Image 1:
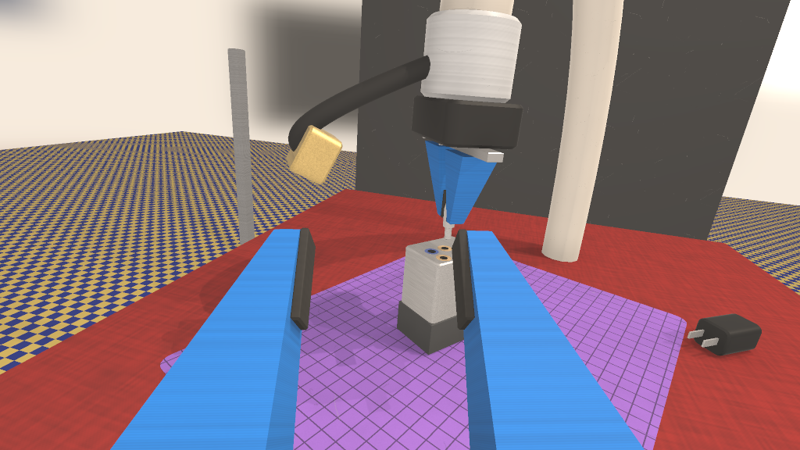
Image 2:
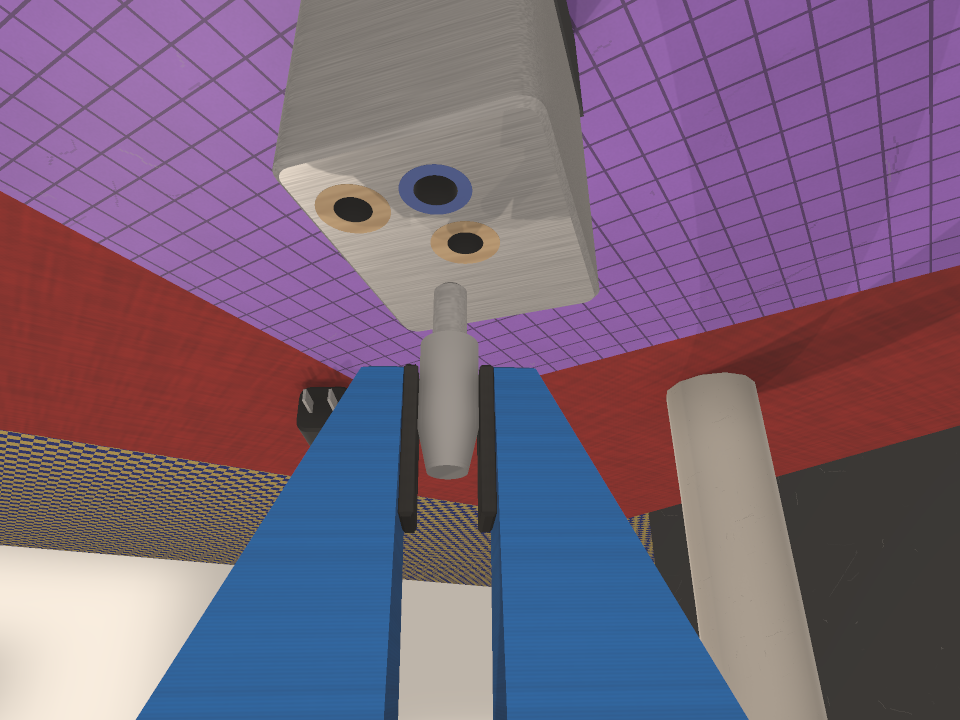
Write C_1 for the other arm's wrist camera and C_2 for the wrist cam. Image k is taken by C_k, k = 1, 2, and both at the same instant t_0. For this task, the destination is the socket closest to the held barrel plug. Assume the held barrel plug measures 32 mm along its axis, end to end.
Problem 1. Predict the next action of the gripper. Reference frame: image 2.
Swing the held barrel plug's tail end 2 degrees further from the camera, pivoting on its tip. Shift the held barrel plug 2.5 mm to the right. Then slide it straight in.
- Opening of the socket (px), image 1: [444, 248]
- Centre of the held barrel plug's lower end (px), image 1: [447, 238]
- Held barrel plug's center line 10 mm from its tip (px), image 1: [448, 227]
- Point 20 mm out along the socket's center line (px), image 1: [447, 225]
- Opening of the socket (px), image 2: [465, 243]
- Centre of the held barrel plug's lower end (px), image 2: [450, 288]
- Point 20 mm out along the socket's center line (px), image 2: [465, 345]
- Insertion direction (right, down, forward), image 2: [-0.01, -0.89, 0.45]
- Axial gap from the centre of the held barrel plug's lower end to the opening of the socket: 9.1 mm
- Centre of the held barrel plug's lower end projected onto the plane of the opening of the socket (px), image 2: [451, 244]
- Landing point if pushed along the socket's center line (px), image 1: [446, 249]
